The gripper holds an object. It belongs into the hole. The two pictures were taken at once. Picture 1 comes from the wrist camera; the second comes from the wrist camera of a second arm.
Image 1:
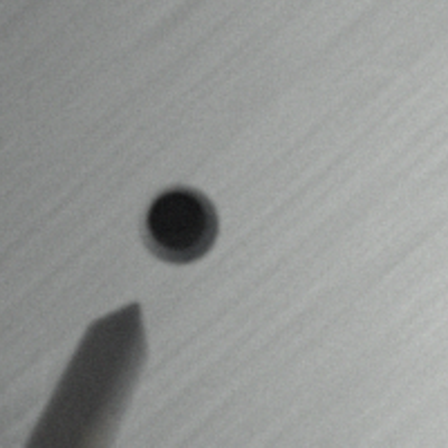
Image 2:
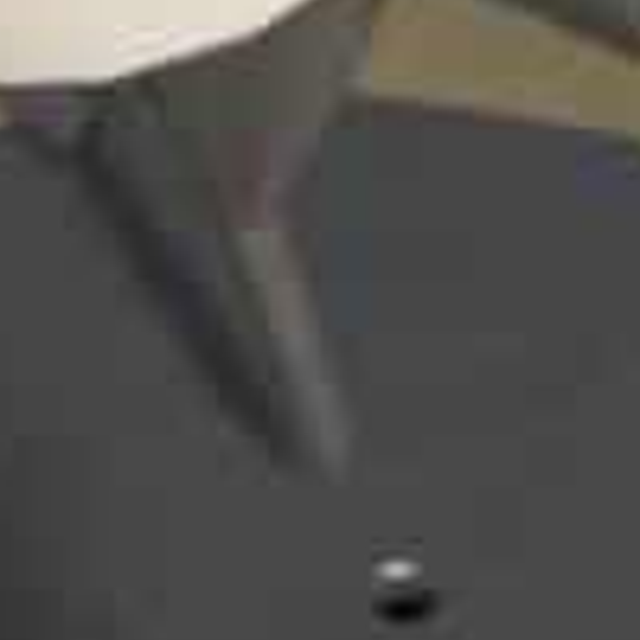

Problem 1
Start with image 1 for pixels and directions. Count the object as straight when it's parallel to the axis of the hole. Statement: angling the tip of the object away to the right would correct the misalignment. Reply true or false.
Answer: false
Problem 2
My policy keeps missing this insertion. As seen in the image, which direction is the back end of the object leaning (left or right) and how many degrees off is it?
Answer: Left, 19 degrees
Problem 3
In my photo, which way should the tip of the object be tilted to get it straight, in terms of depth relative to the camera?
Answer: Toward the camera
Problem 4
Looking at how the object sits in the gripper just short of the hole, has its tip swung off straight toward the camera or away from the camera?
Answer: Its tip has swung 9° away from the camera.
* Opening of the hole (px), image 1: x=178, y=224
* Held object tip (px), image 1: x=136, y=305
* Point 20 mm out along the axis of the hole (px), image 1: x=234, y=359
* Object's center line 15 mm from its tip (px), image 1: x=87, y=409
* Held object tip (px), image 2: x=344, y=497
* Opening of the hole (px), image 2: x=403, y=592
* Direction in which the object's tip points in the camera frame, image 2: [0.22, 0.84, 0.50]
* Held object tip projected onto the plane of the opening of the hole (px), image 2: x=342, y=580
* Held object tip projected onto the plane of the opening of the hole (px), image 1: x=117, y=242
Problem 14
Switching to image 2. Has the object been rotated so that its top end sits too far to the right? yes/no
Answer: no
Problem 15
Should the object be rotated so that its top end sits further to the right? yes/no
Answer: yes
